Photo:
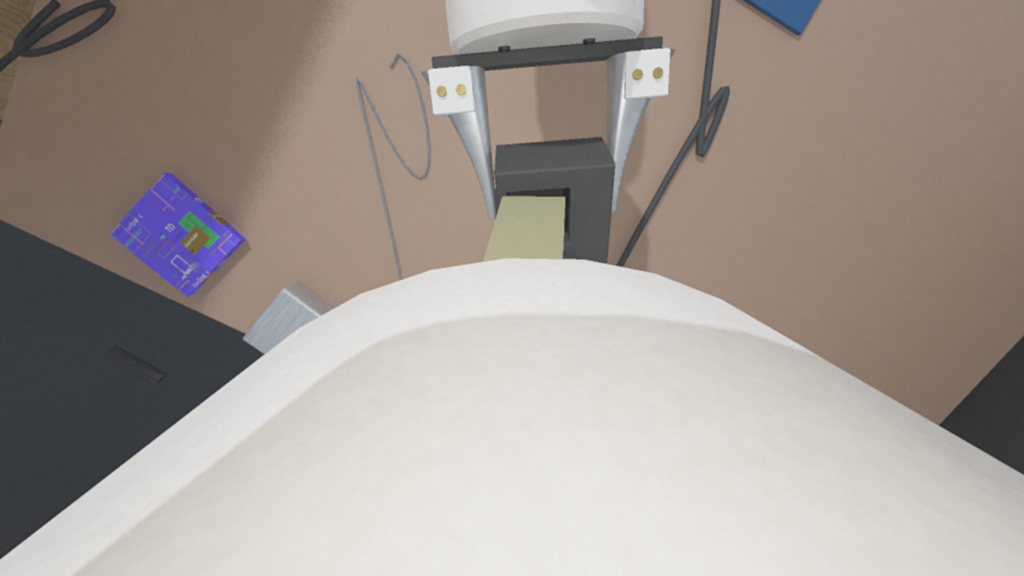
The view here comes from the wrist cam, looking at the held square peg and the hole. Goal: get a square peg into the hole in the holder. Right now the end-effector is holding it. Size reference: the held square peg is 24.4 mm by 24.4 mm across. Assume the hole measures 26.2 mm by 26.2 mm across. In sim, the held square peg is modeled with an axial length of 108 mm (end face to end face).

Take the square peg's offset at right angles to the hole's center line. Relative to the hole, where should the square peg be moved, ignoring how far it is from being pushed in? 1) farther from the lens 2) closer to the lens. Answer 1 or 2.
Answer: 1
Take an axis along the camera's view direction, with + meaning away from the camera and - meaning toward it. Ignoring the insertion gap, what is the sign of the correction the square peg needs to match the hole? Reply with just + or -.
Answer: +
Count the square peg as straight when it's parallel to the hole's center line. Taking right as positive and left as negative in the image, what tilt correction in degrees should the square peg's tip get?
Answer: -7.2°
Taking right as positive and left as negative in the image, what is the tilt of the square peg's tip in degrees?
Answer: 7.2°
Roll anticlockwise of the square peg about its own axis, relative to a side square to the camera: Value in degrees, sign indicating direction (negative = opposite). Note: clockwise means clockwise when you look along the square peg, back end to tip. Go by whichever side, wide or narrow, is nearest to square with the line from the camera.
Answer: +8.5
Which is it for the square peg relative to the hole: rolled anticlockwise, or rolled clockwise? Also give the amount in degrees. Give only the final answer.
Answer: clockwise, 1.7°
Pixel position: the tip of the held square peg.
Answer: (534, 224)
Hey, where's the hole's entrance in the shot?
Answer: (539, 218)
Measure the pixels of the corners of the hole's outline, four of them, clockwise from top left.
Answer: (506, 193), (570, 188), (569, 242), (511, 246)
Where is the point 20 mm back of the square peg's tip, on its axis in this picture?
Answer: (529, 251)
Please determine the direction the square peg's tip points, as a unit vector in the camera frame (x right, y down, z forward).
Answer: [0.12, -0.63, 0.76]
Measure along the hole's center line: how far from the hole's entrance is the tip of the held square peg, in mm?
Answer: 9.5 mm
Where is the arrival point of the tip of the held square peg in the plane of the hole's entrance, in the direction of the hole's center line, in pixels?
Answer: (532, 212)
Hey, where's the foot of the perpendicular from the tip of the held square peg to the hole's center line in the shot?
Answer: (540, 230)
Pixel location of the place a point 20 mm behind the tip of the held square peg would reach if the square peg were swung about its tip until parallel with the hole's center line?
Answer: (536, 251)
